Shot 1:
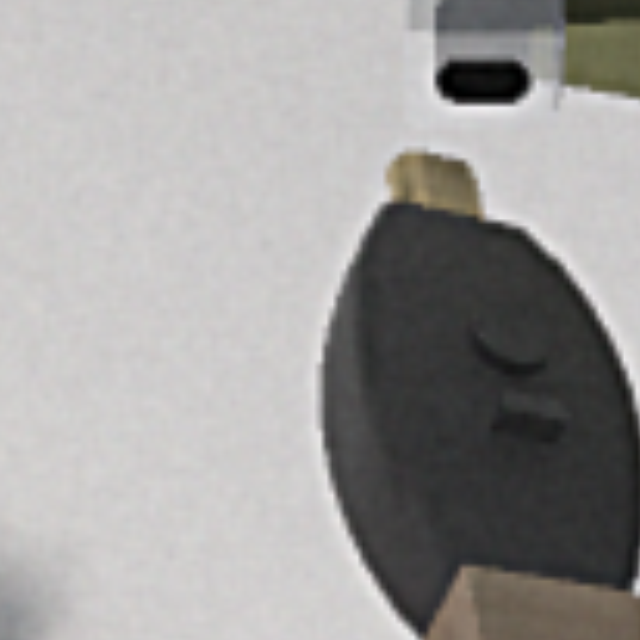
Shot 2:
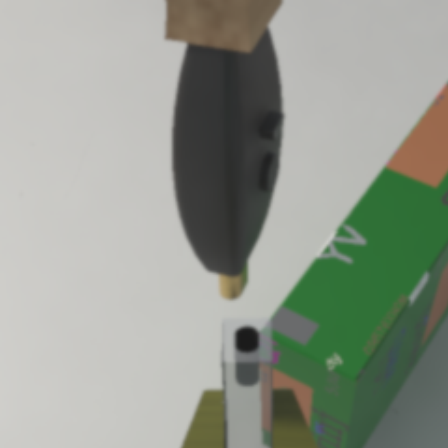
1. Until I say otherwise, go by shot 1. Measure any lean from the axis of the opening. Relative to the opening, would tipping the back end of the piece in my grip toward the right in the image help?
No
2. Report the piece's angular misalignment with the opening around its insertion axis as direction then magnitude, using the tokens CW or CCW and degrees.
CW 20
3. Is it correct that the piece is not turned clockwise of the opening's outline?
No
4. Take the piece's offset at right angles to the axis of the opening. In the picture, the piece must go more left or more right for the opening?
More right
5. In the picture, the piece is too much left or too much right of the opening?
Too much left
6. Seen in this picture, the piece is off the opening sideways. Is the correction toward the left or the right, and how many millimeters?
Toward the right, 3.2 mm
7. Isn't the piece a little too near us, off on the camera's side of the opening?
No
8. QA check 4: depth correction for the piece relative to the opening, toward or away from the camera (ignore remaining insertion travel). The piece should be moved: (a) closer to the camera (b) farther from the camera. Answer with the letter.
a
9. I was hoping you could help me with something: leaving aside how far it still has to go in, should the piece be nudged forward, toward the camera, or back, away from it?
forward
